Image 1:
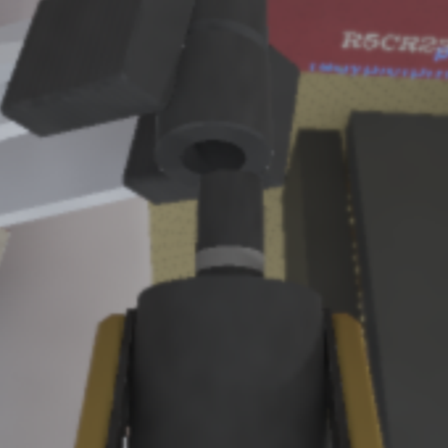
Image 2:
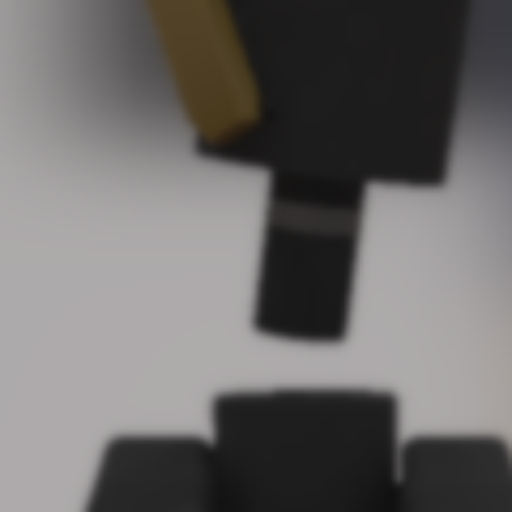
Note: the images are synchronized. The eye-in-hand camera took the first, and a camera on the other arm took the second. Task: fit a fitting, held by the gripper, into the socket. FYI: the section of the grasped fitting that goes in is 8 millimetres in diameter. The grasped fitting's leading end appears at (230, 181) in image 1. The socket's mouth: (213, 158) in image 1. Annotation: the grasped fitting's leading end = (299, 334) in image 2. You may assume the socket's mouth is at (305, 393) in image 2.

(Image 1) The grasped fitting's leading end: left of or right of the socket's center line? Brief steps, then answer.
Tip at (230, 181), socket at (213, 158)
Gap along the axis ≈ 4.7 mm
Pushed straight in, it lands at (230, 147)
Its miss has a component of 17.3 px right
Scale that way ≈ 7.94 px/mm
Offset = 17.3 / 7.94 = 2.2 mm
So: right
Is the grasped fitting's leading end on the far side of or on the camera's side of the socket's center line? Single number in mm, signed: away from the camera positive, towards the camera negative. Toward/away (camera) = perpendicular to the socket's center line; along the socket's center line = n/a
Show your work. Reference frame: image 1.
Image 1: tip at (230, 181), socket at (213, 158)
Image 2: tip at (299, 334), socket at (305, 393)
Let g be the gap along the axis, d the offset away from image 1's camera, and s the offset to the right in image 1
s ≈ 2.2 mm
In image 1 it looks 2.7 mm out along the axis: 0.84 g + 0.54 d - 0.01 s = 2.7
In image 2 it looks -0.5 mm across the axis (right is positive): 0.77 d + 0.64 s = -0.5
Solving: g = 4.8 mm, d = -2.5 mm
So: -2.5
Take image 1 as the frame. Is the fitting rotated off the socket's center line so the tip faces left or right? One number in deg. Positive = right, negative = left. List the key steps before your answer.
Tip at (230, 181)
20 mm back along its center line: (228, 363)
If it were straight, that would be at (231, 352)
The difference has a component of 2.1 px left
At about 9.41 px/mm, that's 2.1 / 9.41 = 0.2 mm
Its rear end leans asin(0.2 / 20) = 1° that way, so its tip points right
So: +1
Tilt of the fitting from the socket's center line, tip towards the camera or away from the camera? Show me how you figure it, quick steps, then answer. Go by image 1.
Tip at (230, 181)
20 mm back along its center line: (228, 363)
If it were straight, that would be at (231, 352)
The difference has a component of 14.7 px away from the camera
At about 3.91 px/mm, that's 14.7 / 3.91 = 3.8 mm
Its rear end leans asin(3.8 / 20) = 11° that way, so its tip points towards the camera
So: towards
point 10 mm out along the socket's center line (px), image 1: (212, 232)
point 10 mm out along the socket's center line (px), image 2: (303, 269)
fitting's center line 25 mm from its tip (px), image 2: (337, 26)
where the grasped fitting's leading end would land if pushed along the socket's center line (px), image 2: (299, 391)
